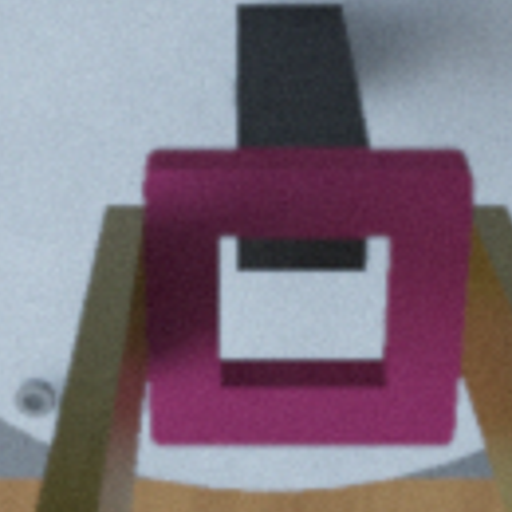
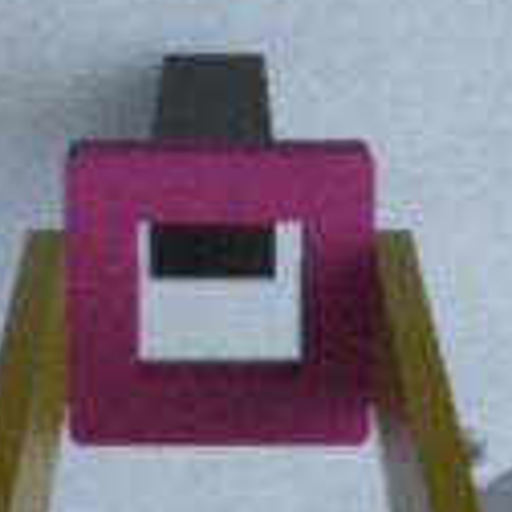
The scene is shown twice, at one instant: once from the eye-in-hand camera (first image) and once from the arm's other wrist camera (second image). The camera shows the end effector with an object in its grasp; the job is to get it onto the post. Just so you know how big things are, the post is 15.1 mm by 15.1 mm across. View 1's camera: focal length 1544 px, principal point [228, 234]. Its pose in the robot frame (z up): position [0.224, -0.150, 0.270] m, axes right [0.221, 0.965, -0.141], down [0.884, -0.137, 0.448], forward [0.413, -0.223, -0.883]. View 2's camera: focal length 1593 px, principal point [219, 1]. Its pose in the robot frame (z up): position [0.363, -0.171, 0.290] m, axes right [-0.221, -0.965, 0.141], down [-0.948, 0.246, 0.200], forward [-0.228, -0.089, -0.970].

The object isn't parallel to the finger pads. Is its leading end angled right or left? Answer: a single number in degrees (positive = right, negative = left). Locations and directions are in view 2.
0
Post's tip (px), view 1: [303, 213]
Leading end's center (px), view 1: [303, 287]
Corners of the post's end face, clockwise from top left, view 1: [237, 152], [372, 152], [366, 271], [237, 271]
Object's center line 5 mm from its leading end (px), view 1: [305, 311]
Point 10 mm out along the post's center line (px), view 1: [307, 254]
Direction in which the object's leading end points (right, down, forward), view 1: [0.00, -0.45, 0.89]
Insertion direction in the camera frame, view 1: [0.00, -0.45, 0.89]
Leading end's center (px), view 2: [219, 282]
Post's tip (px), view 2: [212, 219]
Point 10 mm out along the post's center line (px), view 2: [211, 249]
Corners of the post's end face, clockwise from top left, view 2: [147, 158], [276, 158], [275, 280], [149, 280]
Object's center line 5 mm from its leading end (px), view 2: [219, 300]
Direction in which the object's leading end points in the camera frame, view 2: [0.00, -0.20, 0.98]
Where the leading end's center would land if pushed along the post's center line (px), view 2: [219, 223]
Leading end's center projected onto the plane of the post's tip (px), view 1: [296, 209]
